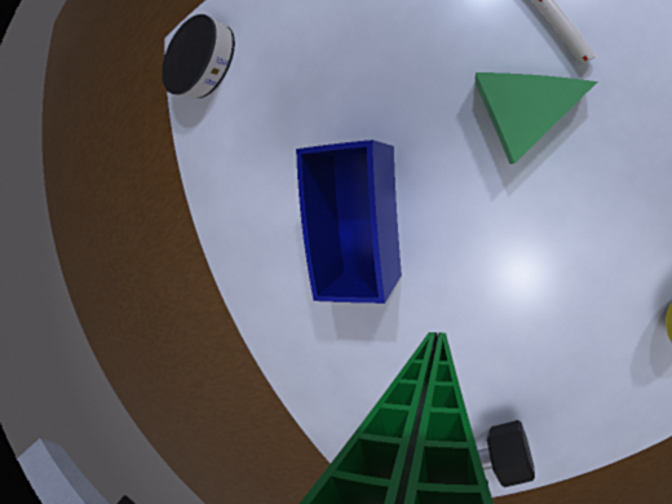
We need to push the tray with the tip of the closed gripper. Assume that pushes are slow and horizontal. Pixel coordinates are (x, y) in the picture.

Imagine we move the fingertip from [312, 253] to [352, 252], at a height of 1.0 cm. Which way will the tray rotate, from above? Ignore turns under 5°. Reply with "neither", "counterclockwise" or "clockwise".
counterclockwise
